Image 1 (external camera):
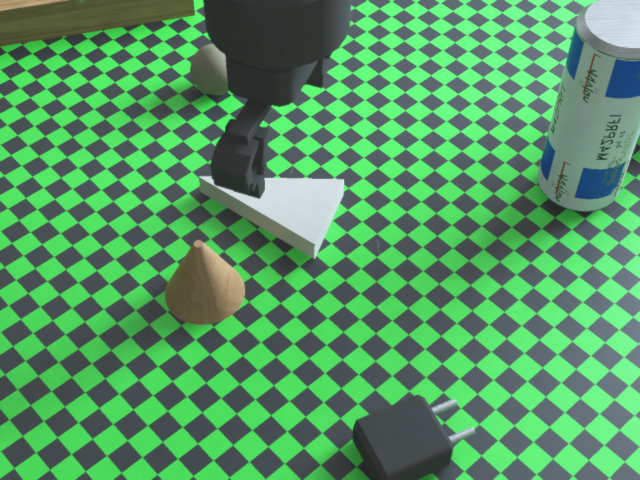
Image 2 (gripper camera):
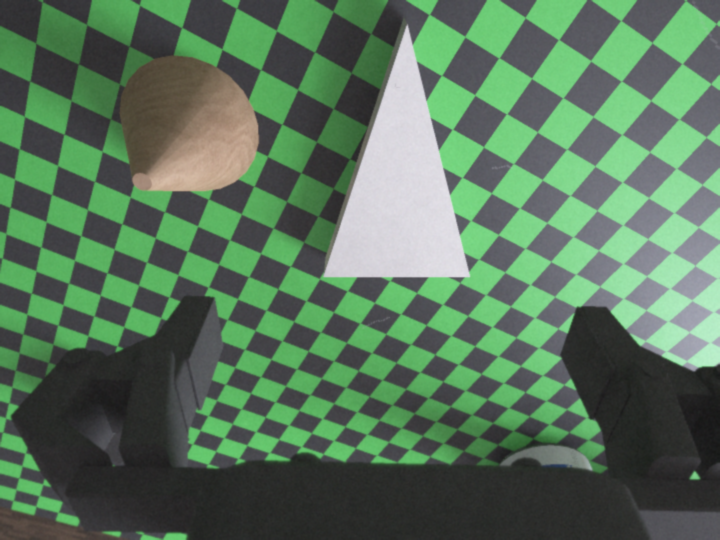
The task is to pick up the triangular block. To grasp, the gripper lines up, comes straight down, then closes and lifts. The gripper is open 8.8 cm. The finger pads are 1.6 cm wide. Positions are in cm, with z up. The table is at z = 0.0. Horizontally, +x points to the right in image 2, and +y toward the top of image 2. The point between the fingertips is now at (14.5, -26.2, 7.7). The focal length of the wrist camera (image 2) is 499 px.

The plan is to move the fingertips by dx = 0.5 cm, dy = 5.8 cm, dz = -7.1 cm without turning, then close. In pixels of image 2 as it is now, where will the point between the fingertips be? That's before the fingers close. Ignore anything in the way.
(406, 28)

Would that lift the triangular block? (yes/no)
yes

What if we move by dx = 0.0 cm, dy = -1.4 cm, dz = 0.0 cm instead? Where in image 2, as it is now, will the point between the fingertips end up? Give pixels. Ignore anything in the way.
(392, 367)

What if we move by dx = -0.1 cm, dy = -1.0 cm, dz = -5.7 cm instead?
(382, 242)

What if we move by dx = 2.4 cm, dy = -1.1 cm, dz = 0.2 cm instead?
(485, 365)

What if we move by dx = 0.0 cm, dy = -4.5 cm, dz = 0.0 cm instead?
(388, 439)

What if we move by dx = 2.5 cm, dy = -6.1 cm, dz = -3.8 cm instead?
(447, 383)

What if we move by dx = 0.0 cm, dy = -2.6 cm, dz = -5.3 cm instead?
(384, 287)

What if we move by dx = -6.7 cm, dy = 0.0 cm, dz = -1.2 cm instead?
(148, 296)

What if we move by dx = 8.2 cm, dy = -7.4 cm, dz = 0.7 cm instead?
(640, 517)
